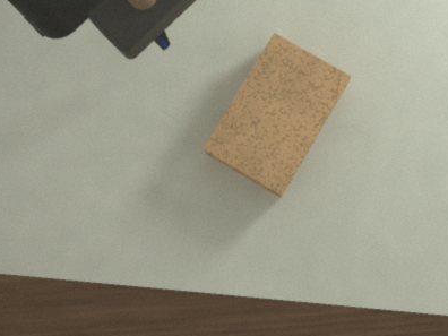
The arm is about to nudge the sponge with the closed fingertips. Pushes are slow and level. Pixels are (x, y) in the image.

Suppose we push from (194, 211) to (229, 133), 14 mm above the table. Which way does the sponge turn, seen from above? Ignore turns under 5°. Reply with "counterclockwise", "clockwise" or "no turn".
clockwise
